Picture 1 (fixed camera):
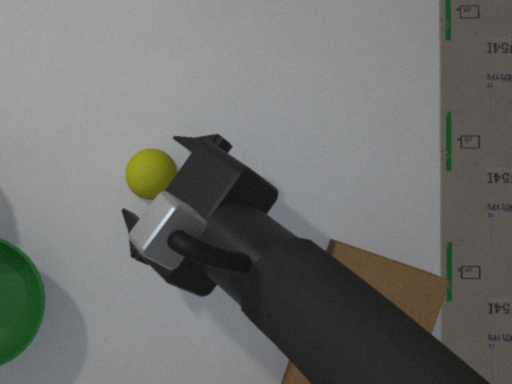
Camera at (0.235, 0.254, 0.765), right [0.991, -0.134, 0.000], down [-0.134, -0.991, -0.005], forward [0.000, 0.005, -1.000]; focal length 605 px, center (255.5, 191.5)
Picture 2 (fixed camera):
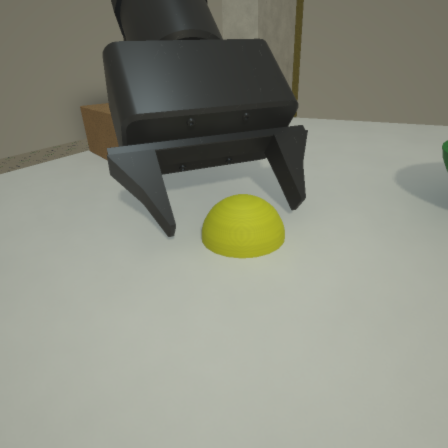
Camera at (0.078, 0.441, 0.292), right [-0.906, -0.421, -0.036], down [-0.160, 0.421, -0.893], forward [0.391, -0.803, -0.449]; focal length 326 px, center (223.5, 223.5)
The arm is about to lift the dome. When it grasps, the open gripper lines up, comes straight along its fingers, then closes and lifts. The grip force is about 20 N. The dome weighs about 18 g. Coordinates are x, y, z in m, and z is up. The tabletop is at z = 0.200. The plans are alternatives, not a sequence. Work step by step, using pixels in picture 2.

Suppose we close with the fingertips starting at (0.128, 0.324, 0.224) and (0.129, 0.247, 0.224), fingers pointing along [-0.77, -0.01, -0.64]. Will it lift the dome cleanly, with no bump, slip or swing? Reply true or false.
Open fingertips: (238, 231) and (284, 178)
Their height above the table: 0.024 m
Way in: clear.
The fingers overlap it by 0.010 m from their tips.
They meet a corner or a slope.
That's too steep for friction to hold.
Answer: false

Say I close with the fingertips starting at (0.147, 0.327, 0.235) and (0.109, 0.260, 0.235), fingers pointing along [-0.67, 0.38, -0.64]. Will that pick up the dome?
Open fingertips: (195, 205) and (312, 170)
Their height above the table: 0.035 m
Way in: clear.
Between the pads: nothing. They close 0.007 m to the side of it.
Answer: No.
